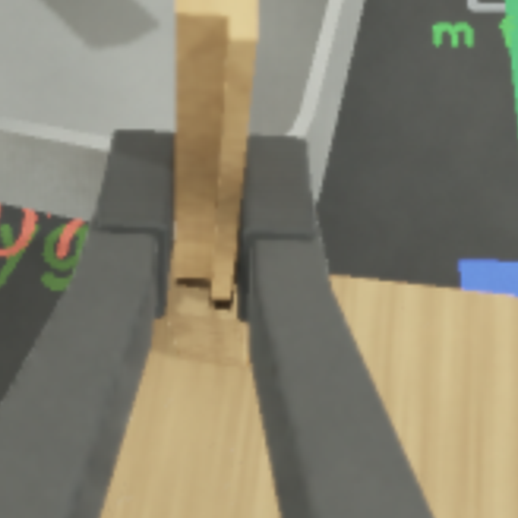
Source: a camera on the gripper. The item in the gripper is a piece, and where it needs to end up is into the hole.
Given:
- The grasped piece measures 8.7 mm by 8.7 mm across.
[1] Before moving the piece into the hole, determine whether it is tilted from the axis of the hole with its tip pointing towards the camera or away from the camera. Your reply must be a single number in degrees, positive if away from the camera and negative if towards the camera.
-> 2.8
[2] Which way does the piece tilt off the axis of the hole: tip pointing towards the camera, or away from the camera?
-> Away
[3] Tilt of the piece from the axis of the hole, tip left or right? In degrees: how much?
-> Left, 6.5°
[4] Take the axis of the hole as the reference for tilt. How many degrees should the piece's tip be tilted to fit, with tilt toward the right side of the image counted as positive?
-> 6.5°
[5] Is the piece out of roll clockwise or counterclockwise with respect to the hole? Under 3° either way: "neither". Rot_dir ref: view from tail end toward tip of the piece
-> Counterclockwise
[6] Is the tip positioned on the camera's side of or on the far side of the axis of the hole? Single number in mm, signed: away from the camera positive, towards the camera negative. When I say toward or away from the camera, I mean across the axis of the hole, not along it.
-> -0.1
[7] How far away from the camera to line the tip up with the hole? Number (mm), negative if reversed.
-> 0.1
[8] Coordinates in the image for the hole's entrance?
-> (206, 277)
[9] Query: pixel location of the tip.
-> (203, 269)
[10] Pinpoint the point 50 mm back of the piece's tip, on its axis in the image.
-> (211, 103)
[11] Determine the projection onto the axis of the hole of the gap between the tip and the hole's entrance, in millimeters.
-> 3.4 mm
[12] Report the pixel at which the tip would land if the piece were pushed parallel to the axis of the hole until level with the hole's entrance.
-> (205, 278)
